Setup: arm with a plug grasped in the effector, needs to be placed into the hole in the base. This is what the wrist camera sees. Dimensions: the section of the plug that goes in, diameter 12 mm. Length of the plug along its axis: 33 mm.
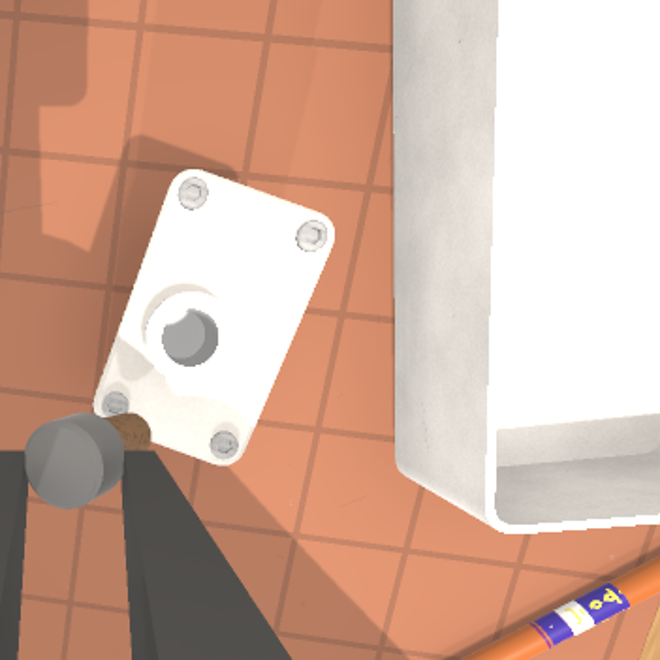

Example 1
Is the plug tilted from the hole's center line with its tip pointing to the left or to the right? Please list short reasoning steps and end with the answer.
Tip at [130, 435]
30 mm back along its center line: [67, 463]
If it were straight, that would be at [128, 463]
The difference has a component of 61.4 px to the left
At about 5.4 px/mm, that's 61.4 / 5.4 = 11.4 mm
Its rear end leans asin(11.4 / 30) = 22° that way, so its tip points to the right
Answer: Right

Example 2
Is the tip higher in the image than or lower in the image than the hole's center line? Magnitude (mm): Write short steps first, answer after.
Tip at [130, 435], hole at [190, 338]
Gap along the axis ≈ 3.8 mm
Pushed straight in, it lands at [130, 432]
Its miss has a component of 95.1 px toward the bottom of the picture
Scale that way ≈ 4.42 px/mm
Offset = 95.1 / 4.42 = 21.5 mm
Answer: 21.5 mm lower

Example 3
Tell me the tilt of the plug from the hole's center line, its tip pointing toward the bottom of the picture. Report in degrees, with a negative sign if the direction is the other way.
-1

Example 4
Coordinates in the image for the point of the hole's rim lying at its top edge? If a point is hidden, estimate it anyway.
[191, 308]

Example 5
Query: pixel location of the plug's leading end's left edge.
[109, 433]
